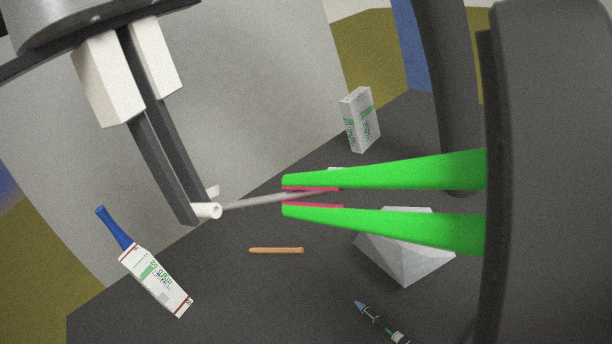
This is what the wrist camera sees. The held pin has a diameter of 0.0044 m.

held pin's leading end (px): [223, 207]
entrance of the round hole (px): [216, 210]
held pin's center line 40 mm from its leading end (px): [296, 194]
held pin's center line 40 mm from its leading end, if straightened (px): [288, 206]
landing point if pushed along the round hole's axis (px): [213, 207]
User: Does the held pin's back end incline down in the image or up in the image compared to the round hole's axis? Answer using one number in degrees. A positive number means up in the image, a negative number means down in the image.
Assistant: 7
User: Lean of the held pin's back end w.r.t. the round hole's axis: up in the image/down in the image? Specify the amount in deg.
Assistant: up, 7°
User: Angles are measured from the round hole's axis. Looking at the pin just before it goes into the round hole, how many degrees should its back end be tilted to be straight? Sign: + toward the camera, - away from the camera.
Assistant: +11°
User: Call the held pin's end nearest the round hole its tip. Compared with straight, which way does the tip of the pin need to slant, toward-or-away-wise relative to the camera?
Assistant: Away from the camera
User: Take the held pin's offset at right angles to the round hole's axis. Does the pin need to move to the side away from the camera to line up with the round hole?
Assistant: Yes
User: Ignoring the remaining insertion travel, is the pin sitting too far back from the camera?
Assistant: No.
